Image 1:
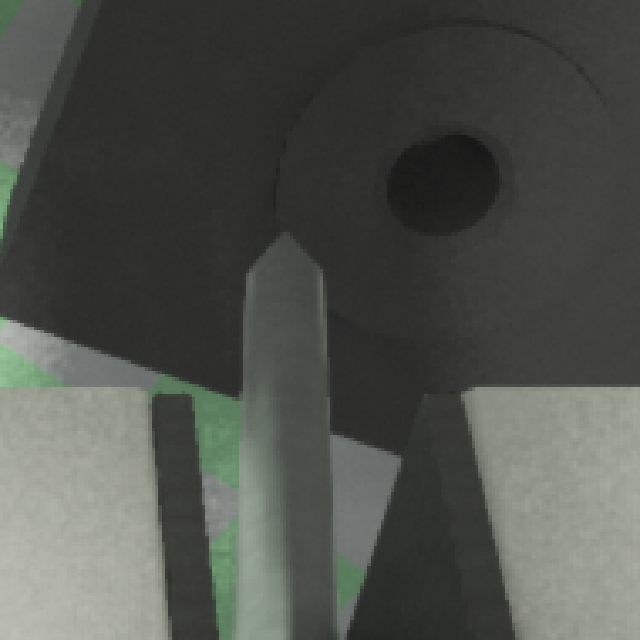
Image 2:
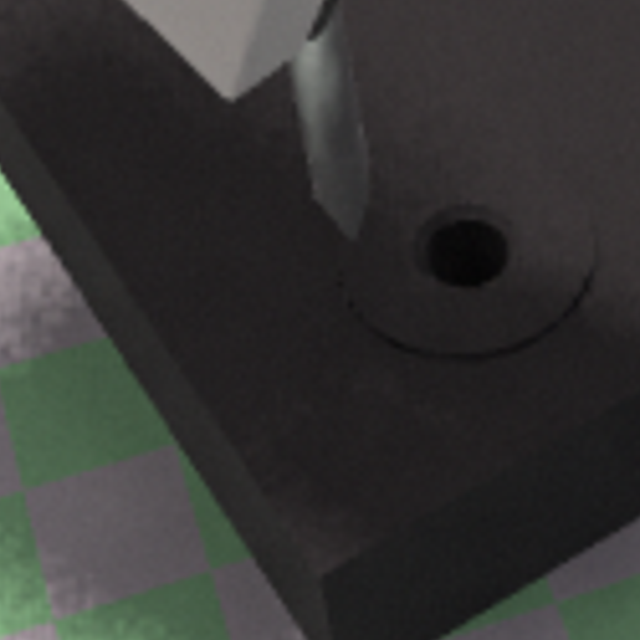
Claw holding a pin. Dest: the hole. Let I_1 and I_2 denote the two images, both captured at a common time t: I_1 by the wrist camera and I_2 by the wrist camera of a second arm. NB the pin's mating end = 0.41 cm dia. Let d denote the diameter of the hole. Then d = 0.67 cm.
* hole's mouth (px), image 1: (444, 191)
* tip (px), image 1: (284, 237)
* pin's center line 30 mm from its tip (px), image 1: (285, 526)
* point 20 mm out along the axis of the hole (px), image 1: (484, 340)
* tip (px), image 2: (352, 236)
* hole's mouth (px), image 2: (466, 246)
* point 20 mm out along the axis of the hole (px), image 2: (451, 87)
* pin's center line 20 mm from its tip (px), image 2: (320, 70)
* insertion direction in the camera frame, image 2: [-0.05, 0.64, 0.76]
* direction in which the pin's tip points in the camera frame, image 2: [-0.03, 0.62, 0.78]
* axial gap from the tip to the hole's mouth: 11.3 mm
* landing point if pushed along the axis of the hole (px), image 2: (365, 322)
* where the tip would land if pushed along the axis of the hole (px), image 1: (278, 161)

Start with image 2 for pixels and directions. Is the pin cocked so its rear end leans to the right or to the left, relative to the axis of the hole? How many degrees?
left, 1.1°

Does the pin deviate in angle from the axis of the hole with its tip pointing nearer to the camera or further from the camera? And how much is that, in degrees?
further, 1.6°

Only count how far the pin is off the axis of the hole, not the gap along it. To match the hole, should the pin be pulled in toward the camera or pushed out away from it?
Pushed out

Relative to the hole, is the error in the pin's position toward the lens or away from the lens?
Toward the lens

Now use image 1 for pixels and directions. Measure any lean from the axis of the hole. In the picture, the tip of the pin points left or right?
right

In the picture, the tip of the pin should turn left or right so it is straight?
left

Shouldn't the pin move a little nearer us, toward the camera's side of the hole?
No

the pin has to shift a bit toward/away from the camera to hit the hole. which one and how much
away, 4.3 mm
